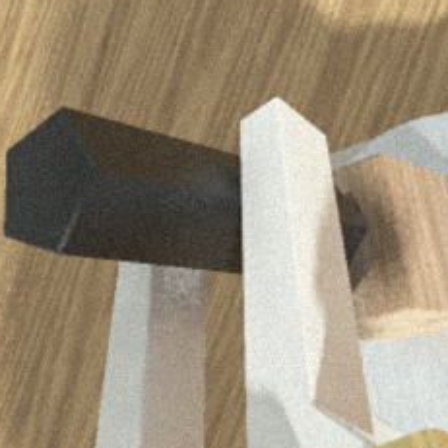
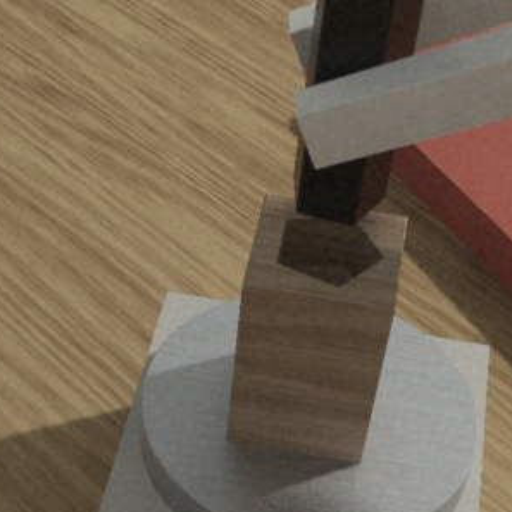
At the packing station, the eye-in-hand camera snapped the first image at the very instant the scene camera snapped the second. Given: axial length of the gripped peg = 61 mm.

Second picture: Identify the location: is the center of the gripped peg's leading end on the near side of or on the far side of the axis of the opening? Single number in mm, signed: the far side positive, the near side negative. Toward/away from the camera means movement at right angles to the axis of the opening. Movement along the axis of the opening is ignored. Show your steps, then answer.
The second picture: leading end at (334, 197), opening at (327, 248)
The first picture: leading end at (322, 234), opening at (330, 247)
Let g be the gap along the axis, d the offset away from the second picture's camera, and s the offset to the right in the second picture
s ≈ -0.3 mm
In the second picture it looks 9.5 mm out along the axis: 0.76 g + 0.65 d = 9.5
In the first picture it looks 1.6 mm out along the axis: 0.54 g - 0.77 d - 0.34 s = 1.6
Solving: g = 8.9 mm, d = 4.3 mm
So: 4.3
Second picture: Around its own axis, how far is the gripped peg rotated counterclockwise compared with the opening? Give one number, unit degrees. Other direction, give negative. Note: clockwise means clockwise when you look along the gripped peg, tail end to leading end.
11
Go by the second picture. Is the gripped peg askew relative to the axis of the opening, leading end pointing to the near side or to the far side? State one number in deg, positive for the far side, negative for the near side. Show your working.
If it were straight, the gripped peg would be seen about 52° from end-on
It's seen about 52° from end-on
Its tail end leans 52 - 52 = 0°
So: 0
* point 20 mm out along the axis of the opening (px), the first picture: (265, 236)
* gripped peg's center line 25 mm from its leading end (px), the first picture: (231, 217)
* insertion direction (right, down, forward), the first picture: [0.63, 0.16, 0.76]
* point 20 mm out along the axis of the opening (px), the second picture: (341, 162)
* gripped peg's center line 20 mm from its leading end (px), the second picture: (349, 106)
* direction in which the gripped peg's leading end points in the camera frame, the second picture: [-0.03, 0.67, 0.74]
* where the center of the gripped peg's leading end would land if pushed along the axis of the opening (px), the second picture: (328, 233)
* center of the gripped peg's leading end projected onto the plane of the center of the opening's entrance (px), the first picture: (349, 239)
